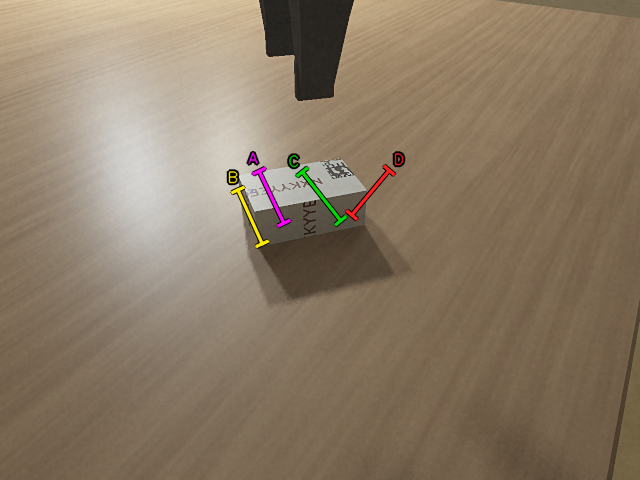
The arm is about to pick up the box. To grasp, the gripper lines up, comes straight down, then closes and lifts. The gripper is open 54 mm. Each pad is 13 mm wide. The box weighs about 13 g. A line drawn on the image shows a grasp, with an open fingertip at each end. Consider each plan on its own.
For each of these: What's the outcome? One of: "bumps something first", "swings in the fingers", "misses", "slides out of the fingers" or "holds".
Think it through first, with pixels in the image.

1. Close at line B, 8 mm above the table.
Open fingertips: (237, 189) and (262, 243)
Way in: clear.
The fingers overlap it by 14 mm from their tips.
Width at the pads: 37 mm
Once gripped, the pads press on it head-on.
Weight: about 13 g
Center of mass: (301, 200), 29 mm horizontally from the middle of where it's gripped
The pads can hold that.
Answer: holds

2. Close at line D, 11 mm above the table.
Open fingertips: (351, 215) and (389, 170)
Way in: a finger hits the box at (339, 194).
Answer: bumps something first
